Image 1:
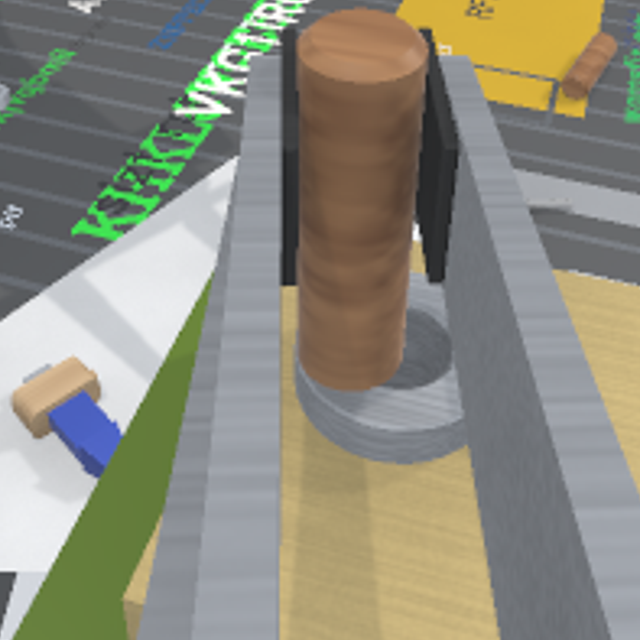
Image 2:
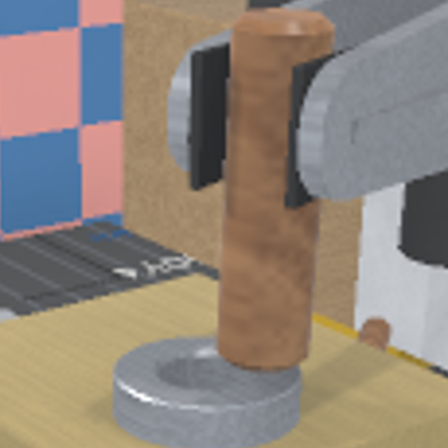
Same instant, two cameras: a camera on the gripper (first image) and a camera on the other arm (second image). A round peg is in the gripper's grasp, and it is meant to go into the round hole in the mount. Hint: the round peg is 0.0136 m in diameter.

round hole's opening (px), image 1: (398, 341)
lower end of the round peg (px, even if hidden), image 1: (349, 355)
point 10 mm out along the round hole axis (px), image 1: (403, 287)
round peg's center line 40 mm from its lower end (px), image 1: (360, 101)
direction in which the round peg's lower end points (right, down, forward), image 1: [-0.03, 0.84, 0.54]
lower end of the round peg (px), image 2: (262, 358)
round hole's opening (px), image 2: (207, 369)
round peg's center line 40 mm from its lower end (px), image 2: (279, 80)
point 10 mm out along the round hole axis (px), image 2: (209, 305)
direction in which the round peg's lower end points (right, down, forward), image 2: [-0.01, 0.89, 0.46]
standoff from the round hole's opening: 2.0 mm
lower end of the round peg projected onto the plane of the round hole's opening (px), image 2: (261, 371)
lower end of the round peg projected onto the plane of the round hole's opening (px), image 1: (349, 366)

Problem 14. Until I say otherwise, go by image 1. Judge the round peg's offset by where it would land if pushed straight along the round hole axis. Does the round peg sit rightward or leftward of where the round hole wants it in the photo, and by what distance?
Leftward, 6.3 mm

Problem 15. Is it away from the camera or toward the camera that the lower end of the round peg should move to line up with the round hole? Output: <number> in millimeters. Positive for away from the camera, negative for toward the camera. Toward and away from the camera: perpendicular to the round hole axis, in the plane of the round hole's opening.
5.0

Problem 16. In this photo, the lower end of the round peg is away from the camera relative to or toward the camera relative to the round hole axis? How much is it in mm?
toward, 5.0 mm
